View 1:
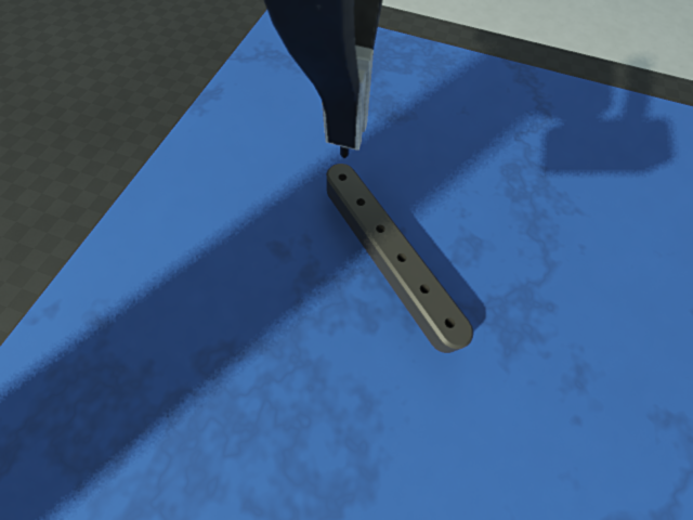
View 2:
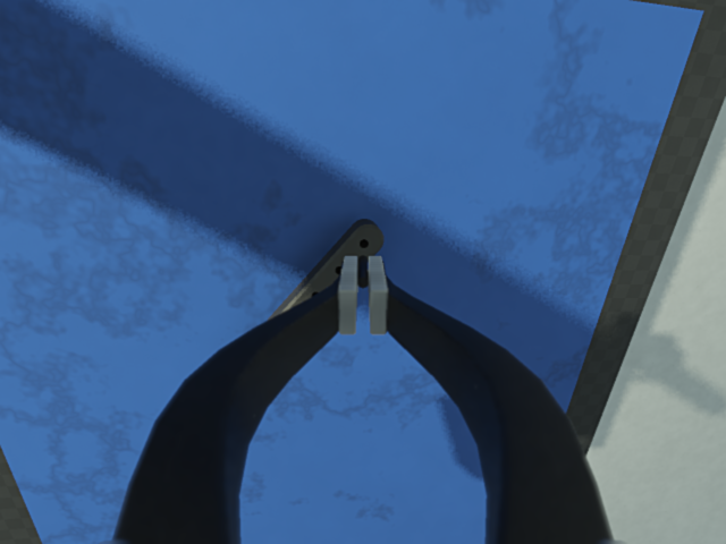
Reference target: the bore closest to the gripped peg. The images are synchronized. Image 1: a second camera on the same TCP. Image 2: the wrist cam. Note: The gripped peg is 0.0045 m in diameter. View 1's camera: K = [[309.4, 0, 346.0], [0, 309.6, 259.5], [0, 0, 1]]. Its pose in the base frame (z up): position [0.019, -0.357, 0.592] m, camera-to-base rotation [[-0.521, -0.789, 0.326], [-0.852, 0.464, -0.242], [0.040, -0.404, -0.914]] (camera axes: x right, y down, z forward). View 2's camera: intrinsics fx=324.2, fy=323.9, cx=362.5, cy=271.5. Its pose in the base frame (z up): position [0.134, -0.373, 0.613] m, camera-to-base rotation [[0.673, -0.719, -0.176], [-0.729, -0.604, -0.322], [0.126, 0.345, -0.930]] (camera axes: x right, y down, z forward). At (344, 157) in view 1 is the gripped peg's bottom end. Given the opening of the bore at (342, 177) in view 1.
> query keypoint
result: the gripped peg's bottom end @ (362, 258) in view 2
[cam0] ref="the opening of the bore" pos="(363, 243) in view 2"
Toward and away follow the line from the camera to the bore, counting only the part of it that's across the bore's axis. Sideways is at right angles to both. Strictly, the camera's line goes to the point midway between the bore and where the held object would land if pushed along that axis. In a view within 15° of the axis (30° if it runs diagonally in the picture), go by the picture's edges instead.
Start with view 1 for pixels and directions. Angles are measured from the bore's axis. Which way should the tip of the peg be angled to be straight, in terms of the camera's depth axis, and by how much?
Toward the camera, 7°
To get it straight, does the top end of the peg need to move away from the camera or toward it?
Away
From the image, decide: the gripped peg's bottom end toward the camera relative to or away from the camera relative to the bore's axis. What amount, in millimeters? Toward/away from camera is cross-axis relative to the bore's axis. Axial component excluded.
toward, 3 mm
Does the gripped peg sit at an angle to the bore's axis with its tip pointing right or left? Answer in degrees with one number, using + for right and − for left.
2
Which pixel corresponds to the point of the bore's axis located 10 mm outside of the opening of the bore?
(343, 165)
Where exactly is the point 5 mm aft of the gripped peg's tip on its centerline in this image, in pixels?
(344, 150)
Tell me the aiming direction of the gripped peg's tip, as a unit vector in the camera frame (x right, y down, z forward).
[0.00, 0.29, 0.96]
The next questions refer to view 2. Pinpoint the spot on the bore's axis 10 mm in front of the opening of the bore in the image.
(366, 249)
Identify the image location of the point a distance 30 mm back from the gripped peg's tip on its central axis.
(362, 281)
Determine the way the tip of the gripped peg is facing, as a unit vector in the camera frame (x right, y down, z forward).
[0.00, -0.34, 0.94]
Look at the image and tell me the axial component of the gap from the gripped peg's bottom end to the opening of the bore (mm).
20 mm
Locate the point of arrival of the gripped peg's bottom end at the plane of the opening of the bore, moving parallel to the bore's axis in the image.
(358, 246)
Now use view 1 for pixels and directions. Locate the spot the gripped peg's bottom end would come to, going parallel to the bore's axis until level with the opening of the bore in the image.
(343, 182)
